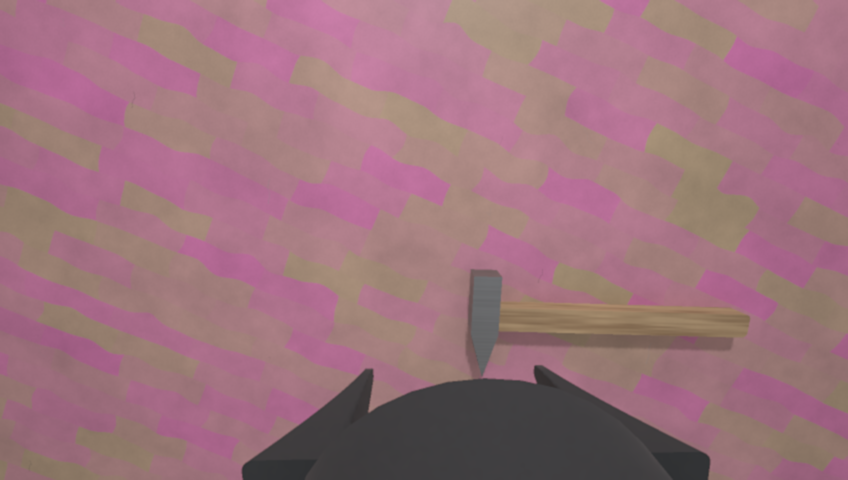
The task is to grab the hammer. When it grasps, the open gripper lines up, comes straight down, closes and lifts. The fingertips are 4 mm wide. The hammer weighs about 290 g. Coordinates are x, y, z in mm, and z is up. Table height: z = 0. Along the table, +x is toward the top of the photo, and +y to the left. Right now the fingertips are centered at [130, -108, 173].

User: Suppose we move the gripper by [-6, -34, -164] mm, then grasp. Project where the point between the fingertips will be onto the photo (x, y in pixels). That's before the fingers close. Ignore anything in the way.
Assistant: [479, 271]

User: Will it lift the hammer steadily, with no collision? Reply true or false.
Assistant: true
